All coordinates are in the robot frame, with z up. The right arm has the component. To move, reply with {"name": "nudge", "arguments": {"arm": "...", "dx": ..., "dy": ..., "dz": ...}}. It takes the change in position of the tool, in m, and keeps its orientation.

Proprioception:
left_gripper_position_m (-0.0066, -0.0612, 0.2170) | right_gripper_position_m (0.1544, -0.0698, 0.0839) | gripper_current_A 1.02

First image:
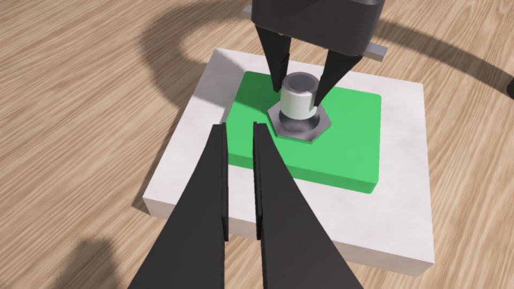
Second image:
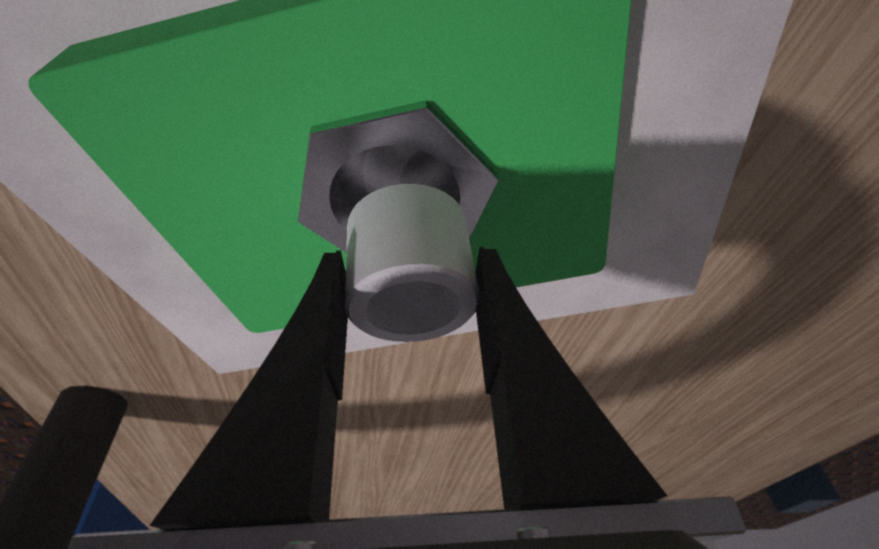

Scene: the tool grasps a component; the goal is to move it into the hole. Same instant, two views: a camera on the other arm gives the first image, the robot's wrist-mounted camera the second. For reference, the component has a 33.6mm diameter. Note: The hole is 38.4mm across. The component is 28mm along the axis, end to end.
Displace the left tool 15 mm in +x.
{"name": "nudge", "arguments": {"arm": "left", "dx": 0.0150, "dy": 0.0000, "dz": 0.0000}}
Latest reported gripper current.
1.02 A
